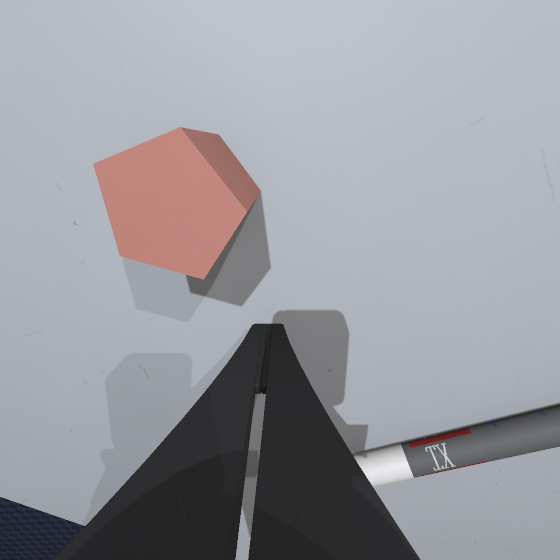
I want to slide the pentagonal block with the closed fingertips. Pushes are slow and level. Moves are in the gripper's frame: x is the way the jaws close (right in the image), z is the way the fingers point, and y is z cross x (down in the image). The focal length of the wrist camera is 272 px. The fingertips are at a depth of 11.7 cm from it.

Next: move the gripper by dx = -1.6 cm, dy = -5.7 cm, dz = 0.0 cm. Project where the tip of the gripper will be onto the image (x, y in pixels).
[214, 190]

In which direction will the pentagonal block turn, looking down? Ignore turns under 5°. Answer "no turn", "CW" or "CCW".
no turn
